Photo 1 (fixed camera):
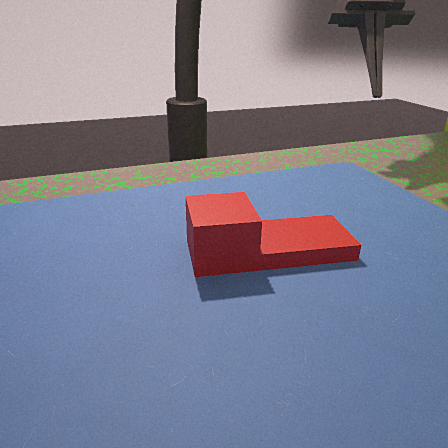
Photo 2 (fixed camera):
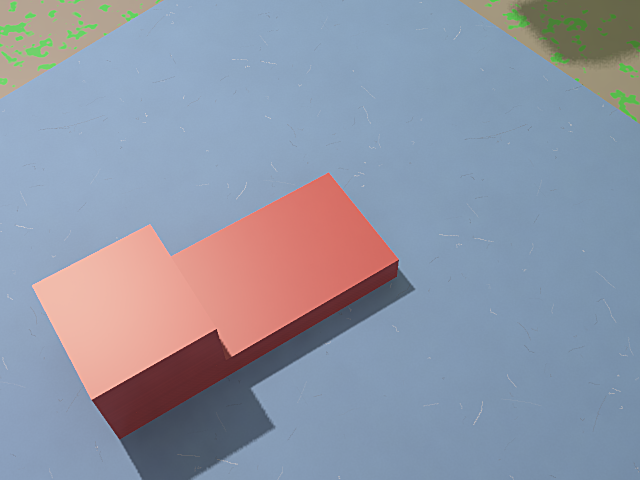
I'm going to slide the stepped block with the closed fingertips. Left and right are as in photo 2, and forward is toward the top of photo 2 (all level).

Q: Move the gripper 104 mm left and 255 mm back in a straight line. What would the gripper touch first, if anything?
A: Nothing
